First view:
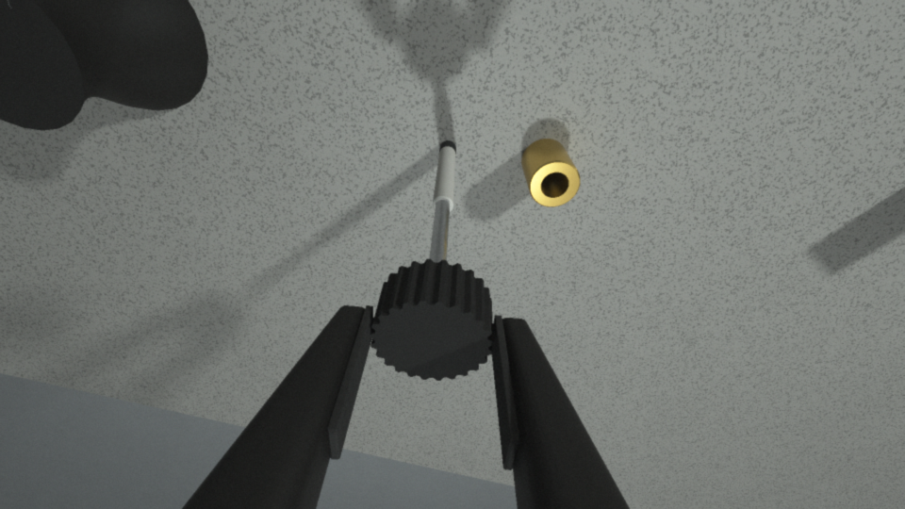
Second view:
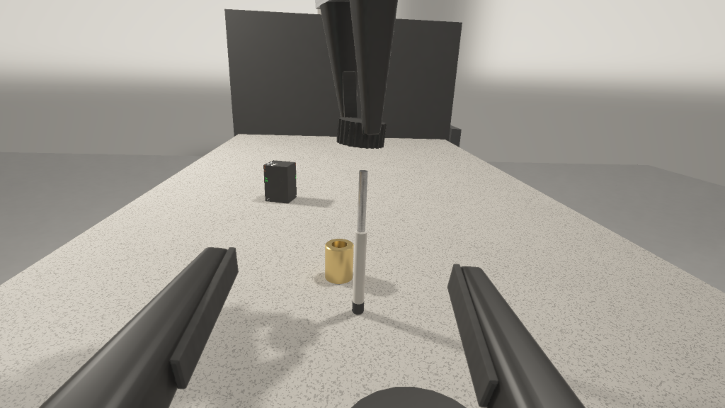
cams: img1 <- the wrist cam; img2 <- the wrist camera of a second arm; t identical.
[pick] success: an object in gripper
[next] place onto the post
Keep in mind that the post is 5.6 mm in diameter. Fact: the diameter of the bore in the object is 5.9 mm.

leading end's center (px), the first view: (436, 301)
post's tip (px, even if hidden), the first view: (436, 270)
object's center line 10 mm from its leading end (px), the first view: (432, 330)
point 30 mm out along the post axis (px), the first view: (430, 344)
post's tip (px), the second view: (363, 170)
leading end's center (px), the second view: (360, 144)
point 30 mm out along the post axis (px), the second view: (365, 123)
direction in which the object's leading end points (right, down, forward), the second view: [-0.11, 0.94, 0.32]
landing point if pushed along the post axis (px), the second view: (359, 171)
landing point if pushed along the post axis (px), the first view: (439, 263)
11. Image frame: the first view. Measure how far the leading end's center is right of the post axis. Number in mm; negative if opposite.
1
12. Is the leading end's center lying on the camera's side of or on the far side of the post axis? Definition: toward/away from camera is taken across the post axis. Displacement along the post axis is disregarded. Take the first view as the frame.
camera's side
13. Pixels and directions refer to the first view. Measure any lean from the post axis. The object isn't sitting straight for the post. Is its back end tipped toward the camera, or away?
Away
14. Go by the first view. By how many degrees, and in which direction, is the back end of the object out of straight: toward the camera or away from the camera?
4°, away from the camera
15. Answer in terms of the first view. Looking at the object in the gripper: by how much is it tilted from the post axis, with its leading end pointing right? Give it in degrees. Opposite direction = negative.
1
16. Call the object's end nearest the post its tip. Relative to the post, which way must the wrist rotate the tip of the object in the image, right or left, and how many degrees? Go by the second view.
Right, 4 degrees
